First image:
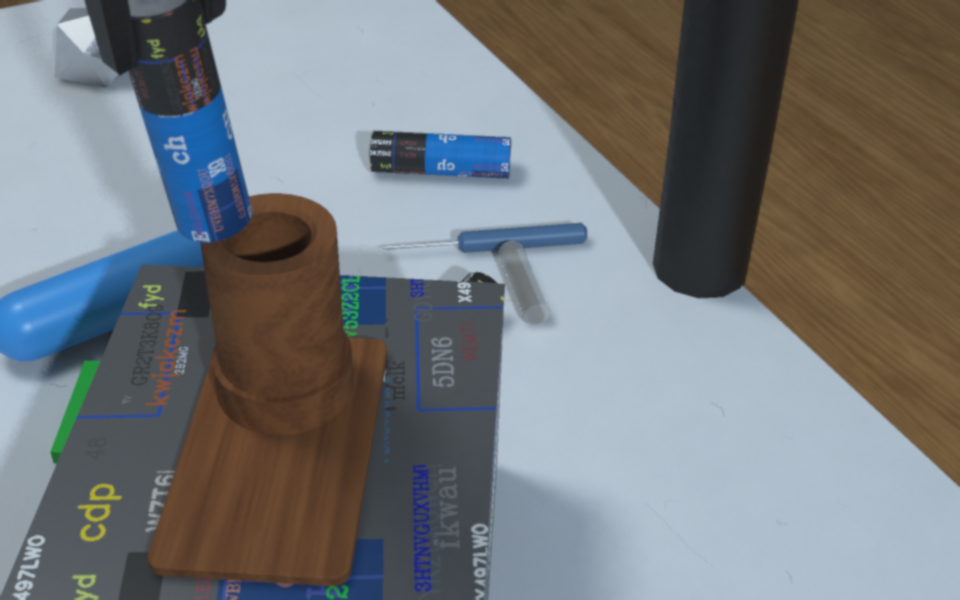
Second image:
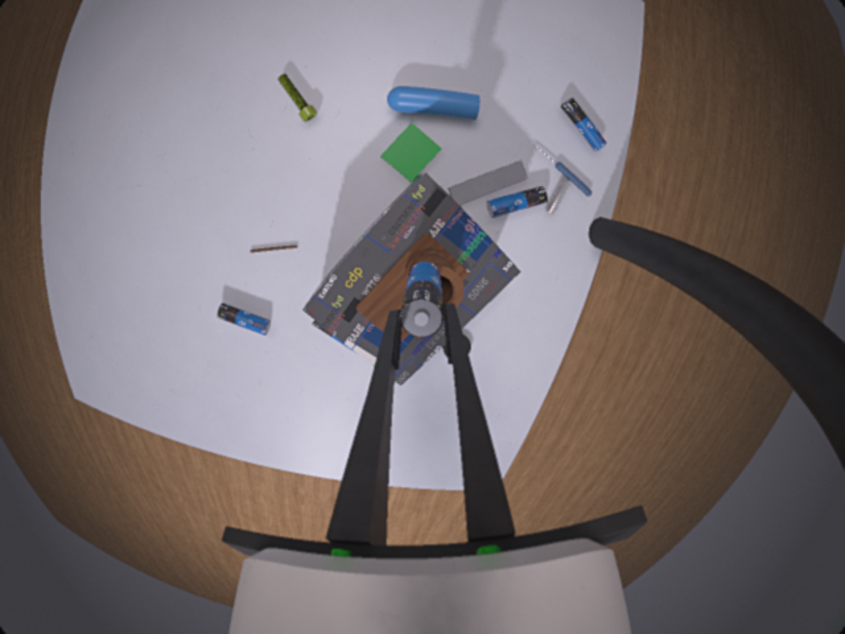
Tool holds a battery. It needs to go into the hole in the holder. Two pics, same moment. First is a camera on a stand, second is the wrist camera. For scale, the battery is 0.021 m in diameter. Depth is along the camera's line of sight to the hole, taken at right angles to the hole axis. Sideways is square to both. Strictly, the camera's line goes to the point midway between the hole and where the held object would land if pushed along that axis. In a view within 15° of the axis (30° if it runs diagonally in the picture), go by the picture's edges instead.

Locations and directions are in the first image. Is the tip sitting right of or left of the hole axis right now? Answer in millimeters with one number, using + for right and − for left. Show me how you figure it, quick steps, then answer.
Tip at (214, 217), hole at (268, 232)
Gap along the axis ≈ 2.7 mm
Pushed straight in, it lands at (215, 225)
Its miss has a component of 52.0 px left
Scale that way ≈ 3.7 px/mm
Offset = 52.0 / 3.7 = 14.1 mm
Final answer: -14.1
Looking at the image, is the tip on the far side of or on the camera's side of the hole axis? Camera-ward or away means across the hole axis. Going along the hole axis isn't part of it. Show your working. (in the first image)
The first image: tip at (214, 217), hole at (268, 232)
The second image: tip at (424, 276), hole at (437, 291)
Let g be the gap along the axis, d the offset away from the first image's camera, and s the offset to the right in the first image
s ≈ -14.1 mm
In the first image it looks 5.6 mm out along the axis: 0.8 g + 0.6 d + 0.02 s = 5.6
In the second image it looks -13.0 mm out along the axis: 0.34 g - 0.58 d + 0.74 s = -13.0
Solving: g = 2.8 mm, d = 6.1 mm
Final answer: far side
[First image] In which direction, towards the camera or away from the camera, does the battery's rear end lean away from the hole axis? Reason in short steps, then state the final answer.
Tip at (214, 217)
50 mm back along its center line: (171, 65)
If it were straight, that would be at (190, 54)
The difference has a component of 7.3 px towards the camera
At about 2.0 px/mm, that's 7.3 / 2.0 = 3.6 mm
Its rear end leans asin(3.6 / 50) = 4° that way, so its tip points away from the camera
Final answer: towards
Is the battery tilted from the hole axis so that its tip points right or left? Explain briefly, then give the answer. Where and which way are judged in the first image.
Tip at (214, 217)
50 mm back along its center line: (171, 65)
If it were straight, that would be at (190, 54)
The difference has a component of 20.1 px left
At about 4.14 px/mm, that's 20.1 / 4.14 = 4.9 mm
Its rear end leans asin(4.9 / 50) = 6° that way, so its tip points right
Final answer: right
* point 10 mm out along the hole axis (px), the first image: (265, 202)
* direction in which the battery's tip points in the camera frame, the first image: [0.06, 0.70, 0.71]
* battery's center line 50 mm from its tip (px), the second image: (422, 303)
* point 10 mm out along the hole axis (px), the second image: (439, 296)
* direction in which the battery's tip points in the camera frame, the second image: [0.03, -0.40, 0.92]
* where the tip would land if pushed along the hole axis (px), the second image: (424, 275)
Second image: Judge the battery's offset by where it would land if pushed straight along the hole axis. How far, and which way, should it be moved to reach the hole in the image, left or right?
4.4 mm right
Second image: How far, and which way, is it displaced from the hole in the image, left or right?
4.4 mm left
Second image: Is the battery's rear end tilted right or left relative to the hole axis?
left
